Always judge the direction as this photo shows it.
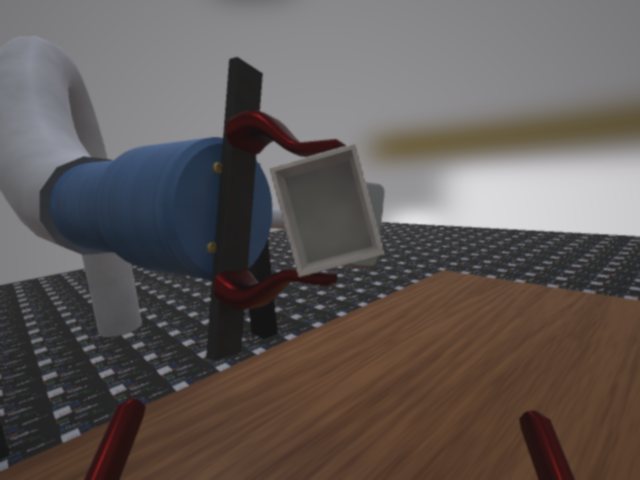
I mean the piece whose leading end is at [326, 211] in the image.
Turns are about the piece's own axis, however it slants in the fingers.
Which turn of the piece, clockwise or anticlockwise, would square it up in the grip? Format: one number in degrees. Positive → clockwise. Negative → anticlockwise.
19
